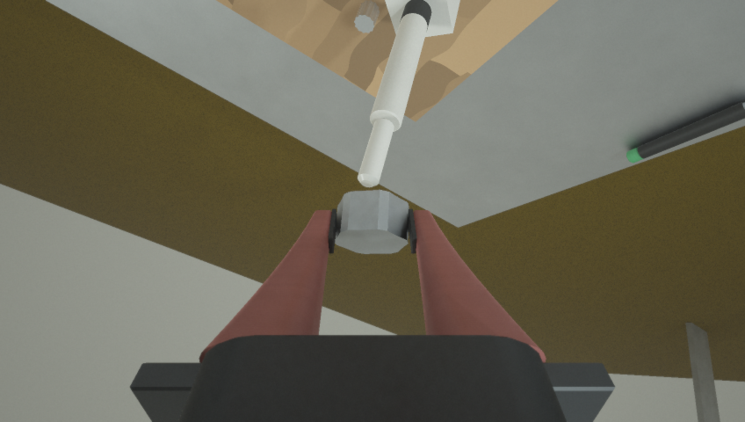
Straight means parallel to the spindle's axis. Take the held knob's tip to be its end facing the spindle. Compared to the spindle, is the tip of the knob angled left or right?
Left.
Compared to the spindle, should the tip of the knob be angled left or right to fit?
Right.
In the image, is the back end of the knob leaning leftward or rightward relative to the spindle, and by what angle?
Rightward, 11°
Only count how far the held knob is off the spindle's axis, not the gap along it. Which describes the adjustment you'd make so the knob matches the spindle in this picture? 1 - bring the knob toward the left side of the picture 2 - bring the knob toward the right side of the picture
1
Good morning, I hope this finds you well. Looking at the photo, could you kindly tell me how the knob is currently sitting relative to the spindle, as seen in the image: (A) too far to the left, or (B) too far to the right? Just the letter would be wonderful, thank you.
B
